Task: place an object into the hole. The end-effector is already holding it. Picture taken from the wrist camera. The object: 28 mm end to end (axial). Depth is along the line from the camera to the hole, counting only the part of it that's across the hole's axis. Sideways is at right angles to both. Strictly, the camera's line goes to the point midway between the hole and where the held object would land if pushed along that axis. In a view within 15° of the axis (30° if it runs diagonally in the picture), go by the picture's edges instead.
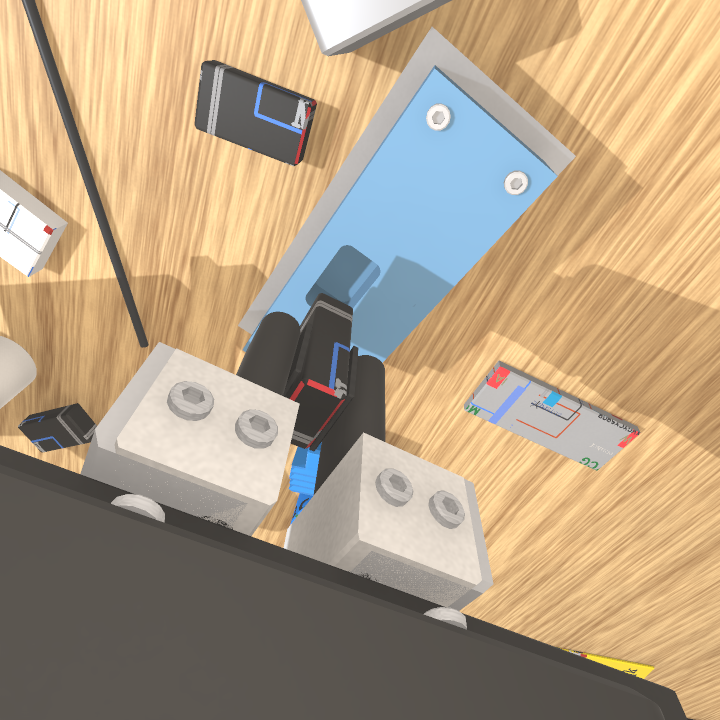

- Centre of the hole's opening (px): (341, 285)
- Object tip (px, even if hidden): (320, 325)
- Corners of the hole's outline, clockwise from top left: (345, 241), (384, 269), (339, 325), (302, 300)
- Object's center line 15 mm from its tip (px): (313, 369)
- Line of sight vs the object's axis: 35°
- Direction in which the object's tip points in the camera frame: [0.03, -0.62, 0.78]
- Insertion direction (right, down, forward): [0.13, -0.55, 0.82]
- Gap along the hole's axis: 10.6 mm
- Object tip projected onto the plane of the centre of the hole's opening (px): (329, 303)
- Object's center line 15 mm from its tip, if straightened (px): (305, 363)

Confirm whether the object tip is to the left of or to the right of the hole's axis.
Left

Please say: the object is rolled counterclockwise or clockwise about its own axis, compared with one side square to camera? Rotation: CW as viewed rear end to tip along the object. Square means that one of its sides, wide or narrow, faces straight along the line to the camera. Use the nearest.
Clockwise

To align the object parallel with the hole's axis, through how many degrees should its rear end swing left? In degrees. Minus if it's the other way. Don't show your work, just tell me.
7

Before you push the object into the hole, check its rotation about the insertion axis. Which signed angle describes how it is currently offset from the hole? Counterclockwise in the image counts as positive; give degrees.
+6°

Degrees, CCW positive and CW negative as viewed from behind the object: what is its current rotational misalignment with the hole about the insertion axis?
6°

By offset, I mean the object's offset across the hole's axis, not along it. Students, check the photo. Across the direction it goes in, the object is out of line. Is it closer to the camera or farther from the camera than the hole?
Farther

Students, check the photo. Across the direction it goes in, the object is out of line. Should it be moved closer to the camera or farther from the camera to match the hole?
Closer

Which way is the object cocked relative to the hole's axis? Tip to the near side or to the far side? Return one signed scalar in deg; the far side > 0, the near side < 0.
-2

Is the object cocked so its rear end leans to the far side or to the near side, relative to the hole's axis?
Far side
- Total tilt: 7°
